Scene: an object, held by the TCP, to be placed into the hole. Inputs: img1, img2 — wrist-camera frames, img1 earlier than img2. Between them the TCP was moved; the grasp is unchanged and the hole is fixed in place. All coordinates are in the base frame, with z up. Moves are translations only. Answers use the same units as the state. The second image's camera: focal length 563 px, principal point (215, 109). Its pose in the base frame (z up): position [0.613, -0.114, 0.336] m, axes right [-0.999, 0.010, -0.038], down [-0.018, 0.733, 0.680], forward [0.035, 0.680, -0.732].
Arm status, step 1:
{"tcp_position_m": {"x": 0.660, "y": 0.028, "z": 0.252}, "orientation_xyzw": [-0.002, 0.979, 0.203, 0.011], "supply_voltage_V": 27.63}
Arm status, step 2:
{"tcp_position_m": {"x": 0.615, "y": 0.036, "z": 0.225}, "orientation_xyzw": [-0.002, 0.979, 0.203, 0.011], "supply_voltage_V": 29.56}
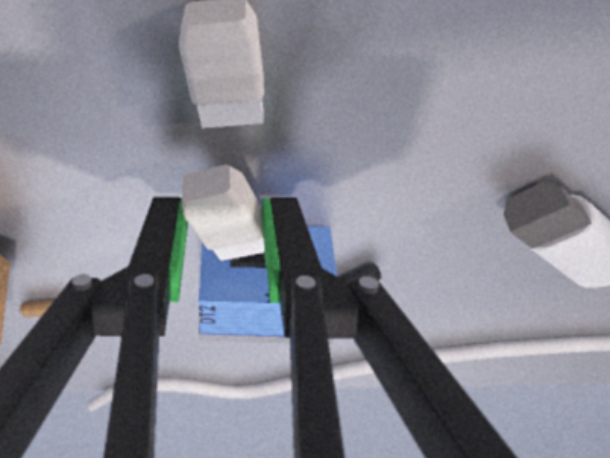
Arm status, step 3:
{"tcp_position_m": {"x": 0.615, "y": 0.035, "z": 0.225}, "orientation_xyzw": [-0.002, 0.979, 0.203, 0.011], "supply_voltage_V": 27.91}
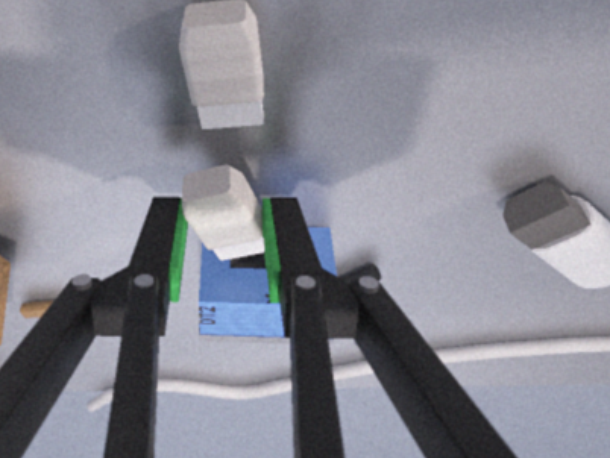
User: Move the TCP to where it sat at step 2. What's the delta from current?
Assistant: {"x": 0.000, "y": 0.001, "z": 0.000}
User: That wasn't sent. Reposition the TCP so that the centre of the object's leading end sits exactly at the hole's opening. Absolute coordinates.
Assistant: {"x": 0.611, "y": 0.045, "z": 0.223}
